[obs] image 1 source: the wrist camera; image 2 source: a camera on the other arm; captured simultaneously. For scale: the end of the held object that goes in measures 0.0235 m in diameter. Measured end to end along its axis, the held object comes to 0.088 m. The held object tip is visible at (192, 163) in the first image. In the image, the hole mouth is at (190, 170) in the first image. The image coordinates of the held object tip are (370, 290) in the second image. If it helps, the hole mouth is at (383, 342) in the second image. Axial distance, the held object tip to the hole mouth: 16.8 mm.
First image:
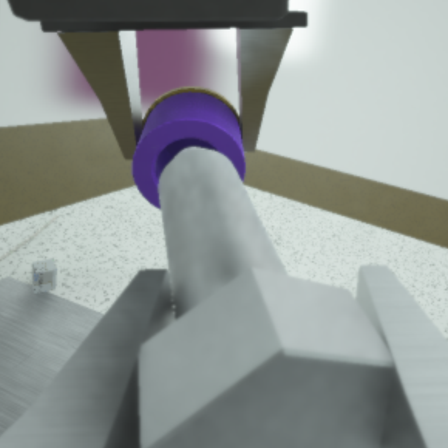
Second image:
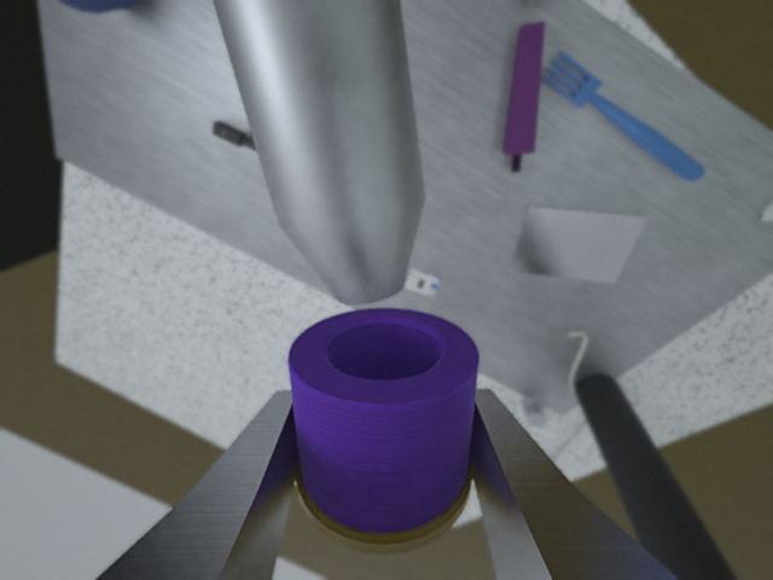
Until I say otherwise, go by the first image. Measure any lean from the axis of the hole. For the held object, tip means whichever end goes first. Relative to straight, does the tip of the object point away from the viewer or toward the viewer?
away
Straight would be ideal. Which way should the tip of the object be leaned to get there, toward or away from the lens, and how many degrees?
Toward the lens, 2°
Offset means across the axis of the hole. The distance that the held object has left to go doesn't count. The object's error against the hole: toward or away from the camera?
Toward
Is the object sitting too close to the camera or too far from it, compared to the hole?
Too close
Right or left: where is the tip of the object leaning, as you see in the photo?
left
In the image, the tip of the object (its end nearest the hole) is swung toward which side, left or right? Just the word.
left
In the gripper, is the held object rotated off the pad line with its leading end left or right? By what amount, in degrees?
left, 17°
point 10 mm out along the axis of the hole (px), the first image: (188, 184)
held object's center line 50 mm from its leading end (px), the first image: (224, 265)
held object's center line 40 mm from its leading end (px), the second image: (311, 10)
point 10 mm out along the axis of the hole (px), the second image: (383, 301)
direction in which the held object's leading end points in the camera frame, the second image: [0.18, 0.93, 0.33]
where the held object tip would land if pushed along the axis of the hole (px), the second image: (371, 373)
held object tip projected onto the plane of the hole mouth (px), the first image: (194, 141)
